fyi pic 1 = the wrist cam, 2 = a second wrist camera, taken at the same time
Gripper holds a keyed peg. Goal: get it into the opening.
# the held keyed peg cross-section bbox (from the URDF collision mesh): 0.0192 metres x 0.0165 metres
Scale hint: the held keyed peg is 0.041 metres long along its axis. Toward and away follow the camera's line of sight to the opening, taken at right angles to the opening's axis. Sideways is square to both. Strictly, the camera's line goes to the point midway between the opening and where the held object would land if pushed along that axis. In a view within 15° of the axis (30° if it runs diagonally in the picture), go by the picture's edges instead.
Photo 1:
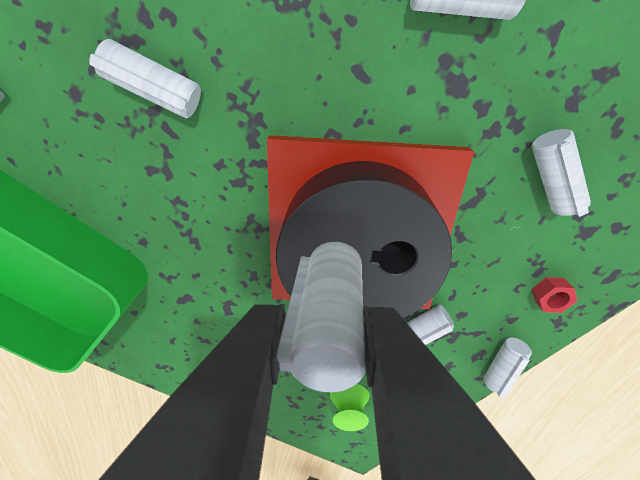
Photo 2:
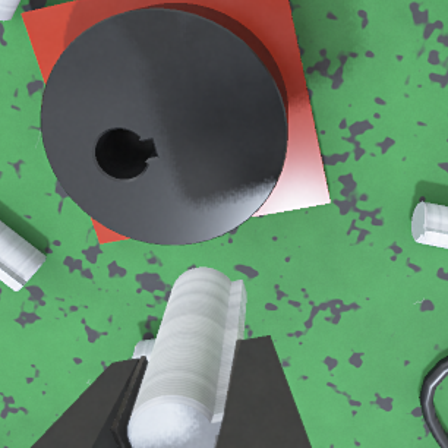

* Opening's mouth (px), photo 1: x=397, y=259
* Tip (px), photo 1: x=335, y=262
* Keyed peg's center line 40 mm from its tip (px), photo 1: x=326, y=368
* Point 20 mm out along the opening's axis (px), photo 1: x=404, y=284
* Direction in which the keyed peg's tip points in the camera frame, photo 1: [0.09, -0.51, 0.86]
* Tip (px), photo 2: x=204, y=293
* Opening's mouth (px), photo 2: x=120, y=155
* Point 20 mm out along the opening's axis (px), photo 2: x=98, y=179
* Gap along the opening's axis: 46.1 mm
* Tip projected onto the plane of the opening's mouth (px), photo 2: x=227, y=208
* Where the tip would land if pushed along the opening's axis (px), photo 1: x=335, y=203
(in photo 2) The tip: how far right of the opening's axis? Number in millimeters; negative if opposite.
+41.2
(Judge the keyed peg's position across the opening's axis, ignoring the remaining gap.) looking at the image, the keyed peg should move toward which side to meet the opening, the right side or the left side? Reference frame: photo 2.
the left side
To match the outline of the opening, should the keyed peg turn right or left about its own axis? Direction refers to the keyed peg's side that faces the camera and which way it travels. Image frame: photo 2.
Right
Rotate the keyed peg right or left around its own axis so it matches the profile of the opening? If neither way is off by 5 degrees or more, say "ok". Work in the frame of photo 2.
ok
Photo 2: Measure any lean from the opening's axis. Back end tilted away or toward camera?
toward
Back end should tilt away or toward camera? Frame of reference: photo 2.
away
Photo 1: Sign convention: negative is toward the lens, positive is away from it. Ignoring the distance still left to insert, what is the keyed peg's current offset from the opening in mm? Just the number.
-34.0
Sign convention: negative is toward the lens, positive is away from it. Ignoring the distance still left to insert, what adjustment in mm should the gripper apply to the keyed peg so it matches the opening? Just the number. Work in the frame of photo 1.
34.0
